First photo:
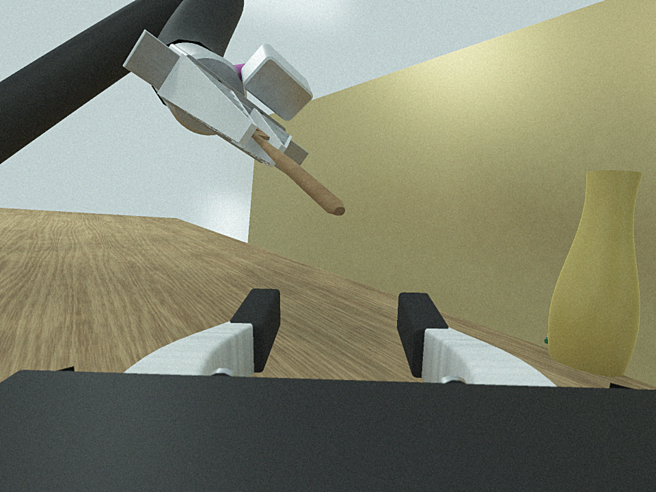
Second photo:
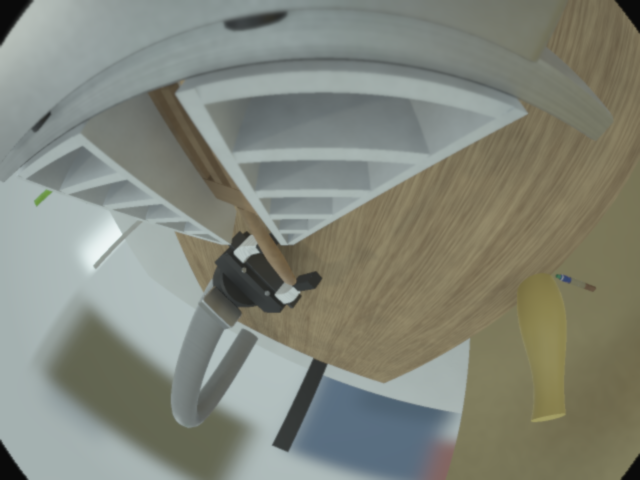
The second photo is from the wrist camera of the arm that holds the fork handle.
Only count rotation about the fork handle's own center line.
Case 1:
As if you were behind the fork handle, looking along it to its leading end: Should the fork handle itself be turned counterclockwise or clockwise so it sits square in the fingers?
counterclockwise
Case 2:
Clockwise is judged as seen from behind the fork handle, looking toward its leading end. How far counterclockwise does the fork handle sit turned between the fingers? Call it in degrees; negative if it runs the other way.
-23
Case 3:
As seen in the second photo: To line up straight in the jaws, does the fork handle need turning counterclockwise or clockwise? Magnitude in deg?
counterclockwise, 23 degrees
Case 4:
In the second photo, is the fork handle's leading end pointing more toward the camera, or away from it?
away
